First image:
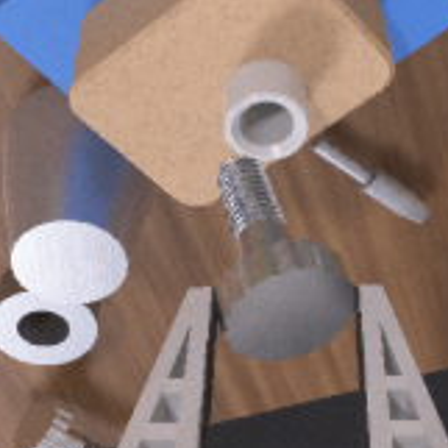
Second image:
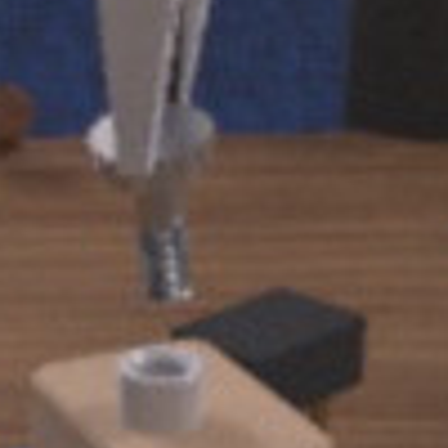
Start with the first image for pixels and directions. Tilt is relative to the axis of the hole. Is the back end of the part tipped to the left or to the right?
right
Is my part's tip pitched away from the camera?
No.
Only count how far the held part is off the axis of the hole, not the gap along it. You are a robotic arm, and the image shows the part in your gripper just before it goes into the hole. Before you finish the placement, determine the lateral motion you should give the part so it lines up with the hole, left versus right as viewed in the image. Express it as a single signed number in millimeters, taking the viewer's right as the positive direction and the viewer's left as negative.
+5 mm
